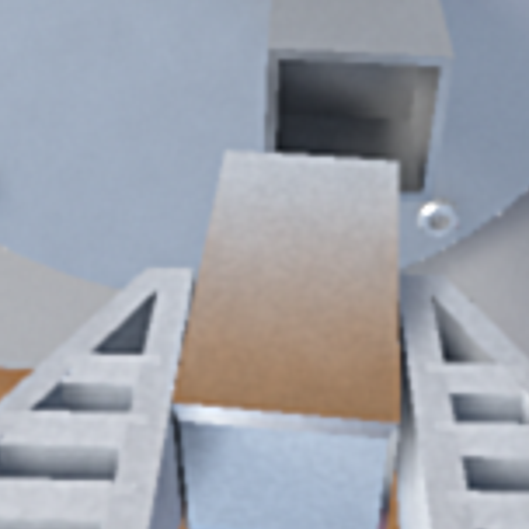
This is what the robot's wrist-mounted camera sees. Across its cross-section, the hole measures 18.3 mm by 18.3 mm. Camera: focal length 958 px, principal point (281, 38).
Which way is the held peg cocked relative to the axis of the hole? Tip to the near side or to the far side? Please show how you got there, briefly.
Tip at (310, 212)
30 mm back along its center line: (284, 465)
If it were straight, that would be at (310, 450)
The difference has a component of 16.9 px to the far side
At about 7.76 px/mm, that's 16.9 / 7.76 = 2.2 mm
Its rear end leans asin(2.2 / 30) = 4° that way, so its tip points to the near side
Final answer: Near side
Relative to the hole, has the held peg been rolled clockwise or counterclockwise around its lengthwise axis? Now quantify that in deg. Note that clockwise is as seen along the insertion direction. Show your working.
Across its tip, its midline runs from (236, 207) to (384, 217)
Matched to the hole, that would run from (236, 205) to (384, 219)
So it's rolled about 2° counterclockwise
Final answer: Counterclockwise, 2 degrees
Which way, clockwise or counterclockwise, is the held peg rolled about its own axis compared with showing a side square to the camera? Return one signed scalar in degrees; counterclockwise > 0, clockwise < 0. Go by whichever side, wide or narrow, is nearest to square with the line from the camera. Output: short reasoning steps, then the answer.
Across its tip, its midline runs from (236, 207) to (384, 217)
Square to the camera, that would run from (236, 204) to (384, 220)
So it's rolled about 3° counterclockwise
Final answer: 3
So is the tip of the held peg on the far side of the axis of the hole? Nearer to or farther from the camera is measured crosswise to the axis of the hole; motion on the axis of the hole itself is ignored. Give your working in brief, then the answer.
Tip at (310, 212), hole at (353, 128)
Gap along the axis ≈ 10.8 mm
Pushed straight in, it lands at (310, 153)
Its miss has a component of 23.4 px to the far side
Scale that way ≈ 6.84 px/mm
Offset = 23.4 / 6.84 = 3.4 mm
Final answer: Yes
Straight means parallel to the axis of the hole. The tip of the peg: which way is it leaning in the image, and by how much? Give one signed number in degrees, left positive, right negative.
-4°
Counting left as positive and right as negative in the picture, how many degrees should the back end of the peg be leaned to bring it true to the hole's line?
-4°
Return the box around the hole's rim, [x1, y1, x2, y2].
[273, 58, 441, 193]
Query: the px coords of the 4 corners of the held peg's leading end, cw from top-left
(234, 151), (389, 161), (379, 269), (238, 258)
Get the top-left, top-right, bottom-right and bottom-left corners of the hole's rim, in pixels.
(278, 58), (441, 66), (422, 193), (273, 186)
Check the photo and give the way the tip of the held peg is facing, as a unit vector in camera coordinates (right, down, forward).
[0.10, -0.56, 0.82]
